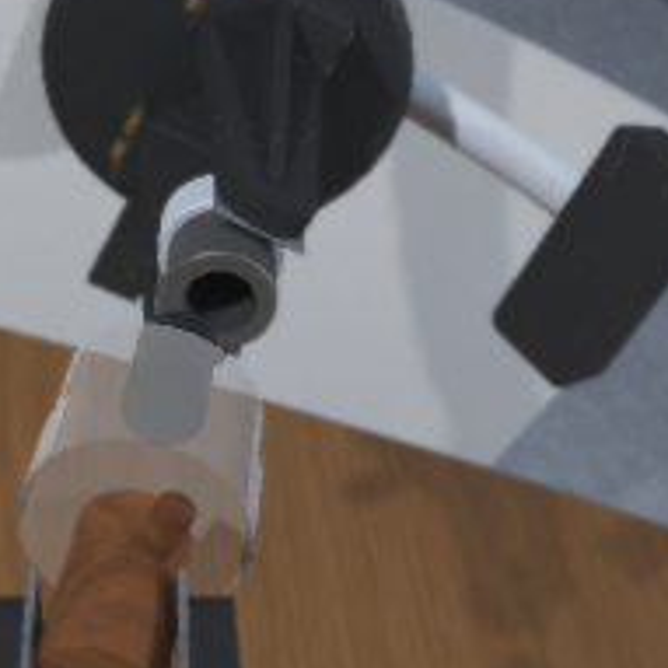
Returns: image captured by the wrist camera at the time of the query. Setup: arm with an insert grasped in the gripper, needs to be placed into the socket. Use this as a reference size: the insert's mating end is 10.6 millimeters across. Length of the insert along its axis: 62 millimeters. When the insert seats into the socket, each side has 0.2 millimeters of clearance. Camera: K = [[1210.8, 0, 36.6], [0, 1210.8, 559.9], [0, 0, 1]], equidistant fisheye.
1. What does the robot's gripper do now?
Tilt the insert's rear end 4° right, pivoting on its leading end. Shift the insert 5.5 mm right and 5.5 mm away from the camera. Then slide it straight in.
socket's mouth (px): [220, 302]
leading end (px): [178, 342]
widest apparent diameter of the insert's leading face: 76 px
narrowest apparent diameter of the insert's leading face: 63 px
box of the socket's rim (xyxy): [183, 271, 256, 333]
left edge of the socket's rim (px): [183, 300]
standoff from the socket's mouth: 20.1 mm
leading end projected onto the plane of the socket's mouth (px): [184, 268]
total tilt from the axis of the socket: 4°
